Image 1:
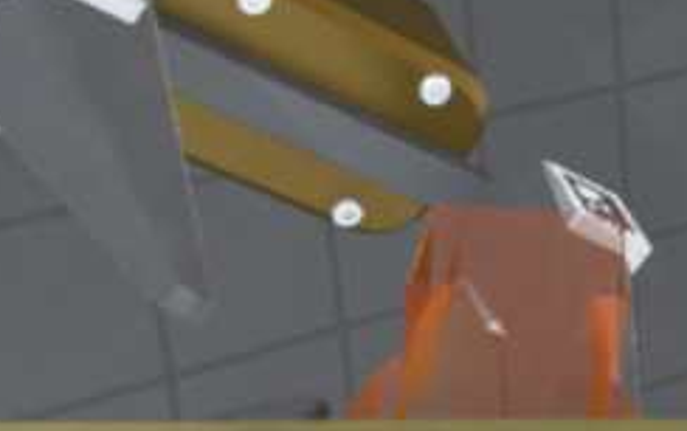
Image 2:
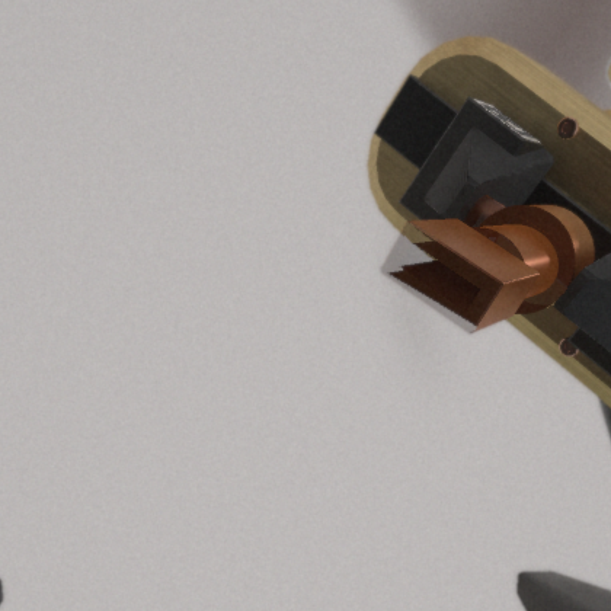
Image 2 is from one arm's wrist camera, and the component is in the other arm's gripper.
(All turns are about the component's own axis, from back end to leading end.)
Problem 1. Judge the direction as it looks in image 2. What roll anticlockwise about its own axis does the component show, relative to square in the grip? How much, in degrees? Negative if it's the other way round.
5
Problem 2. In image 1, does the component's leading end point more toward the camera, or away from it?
away
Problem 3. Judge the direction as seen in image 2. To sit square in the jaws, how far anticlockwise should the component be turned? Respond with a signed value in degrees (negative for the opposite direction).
-5
